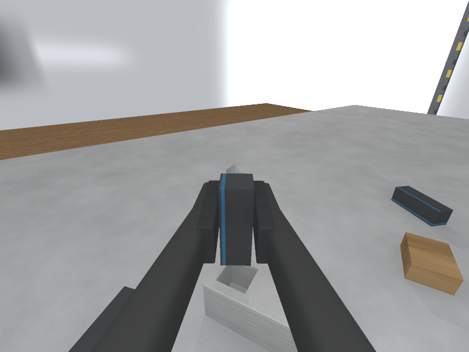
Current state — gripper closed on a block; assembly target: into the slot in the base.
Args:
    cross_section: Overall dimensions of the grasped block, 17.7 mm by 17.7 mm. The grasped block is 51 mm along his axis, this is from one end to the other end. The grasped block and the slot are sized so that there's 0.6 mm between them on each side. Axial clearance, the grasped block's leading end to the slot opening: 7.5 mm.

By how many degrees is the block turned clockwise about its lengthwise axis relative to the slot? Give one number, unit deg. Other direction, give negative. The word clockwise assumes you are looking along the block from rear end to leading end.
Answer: -28
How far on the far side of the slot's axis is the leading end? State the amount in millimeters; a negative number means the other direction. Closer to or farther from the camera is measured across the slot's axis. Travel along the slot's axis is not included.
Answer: 8.5
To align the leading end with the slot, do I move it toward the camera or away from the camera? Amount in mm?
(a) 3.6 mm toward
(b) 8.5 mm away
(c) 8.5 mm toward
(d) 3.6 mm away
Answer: c
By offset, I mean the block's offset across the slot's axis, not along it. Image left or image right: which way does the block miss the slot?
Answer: Image left
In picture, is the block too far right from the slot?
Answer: No
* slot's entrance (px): x=237, y=274
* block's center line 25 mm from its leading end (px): x=236, y=221
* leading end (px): x=235, y=254
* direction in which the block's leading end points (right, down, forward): [-0.02, 0.90, 0.43]
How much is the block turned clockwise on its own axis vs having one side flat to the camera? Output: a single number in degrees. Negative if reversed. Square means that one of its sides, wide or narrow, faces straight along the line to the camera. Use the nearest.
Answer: 0
